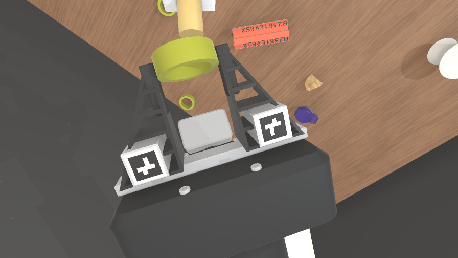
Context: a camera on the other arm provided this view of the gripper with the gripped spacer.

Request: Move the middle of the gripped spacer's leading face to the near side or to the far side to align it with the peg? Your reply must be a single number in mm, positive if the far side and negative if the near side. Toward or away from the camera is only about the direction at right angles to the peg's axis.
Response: -1.4

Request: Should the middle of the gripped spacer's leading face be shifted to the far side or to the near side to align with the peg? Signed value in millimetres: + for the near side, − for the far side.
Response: +1.4

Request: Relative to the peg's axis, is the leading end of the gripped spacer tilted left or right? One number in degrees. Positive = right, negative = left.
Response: -12.6
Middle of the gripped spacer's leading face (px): (182, 50)
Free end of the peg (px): (191, 34)
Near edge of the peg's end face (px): (191, 29)
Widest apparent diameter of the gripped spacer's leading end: 63 px
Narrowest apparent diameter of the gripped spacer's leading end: 23 px
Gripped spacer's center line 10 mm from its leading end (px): (188, 71)
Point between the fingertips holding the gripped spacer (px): (183, 54)
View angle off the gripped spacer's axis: 69.9°
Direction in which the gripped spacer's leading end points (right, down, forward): [-0.29, -0.96, 0.00]
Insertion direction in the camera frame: [-0.07, -1.00, 0.03]
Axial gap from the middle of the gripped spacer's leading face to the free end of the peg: 7.1 mm
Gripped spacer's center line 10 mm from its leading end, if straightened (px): (184, 71)
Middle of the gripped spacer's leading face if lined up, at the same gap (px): (192, 49)
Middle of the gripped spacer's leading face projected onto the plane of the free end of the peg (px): (181, 36)
